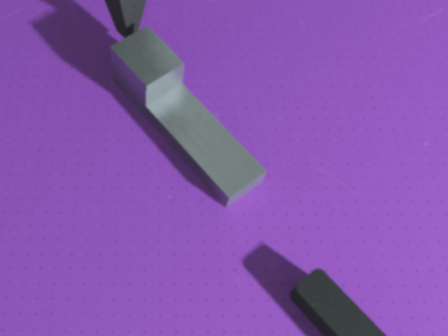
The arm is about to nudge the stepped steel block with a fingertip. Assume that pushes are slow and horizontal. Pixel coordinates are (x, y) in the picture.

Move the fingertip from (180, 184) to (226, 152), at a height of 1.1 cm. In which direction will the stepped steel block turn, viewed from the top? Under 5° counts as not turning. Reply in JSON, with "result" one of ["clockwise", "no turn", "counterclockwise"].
{"result": "counterclockwise"}
